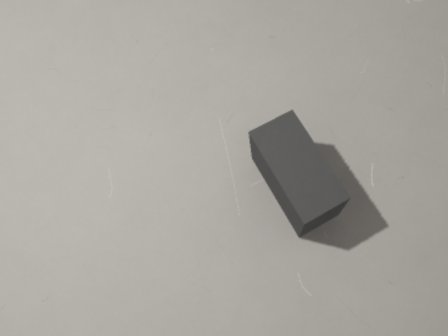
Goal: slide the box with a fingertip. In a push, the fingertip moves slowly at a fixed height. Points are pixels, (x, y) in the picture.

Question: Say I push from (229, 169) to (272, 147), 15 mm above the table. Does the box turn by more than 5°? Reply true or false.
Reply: true
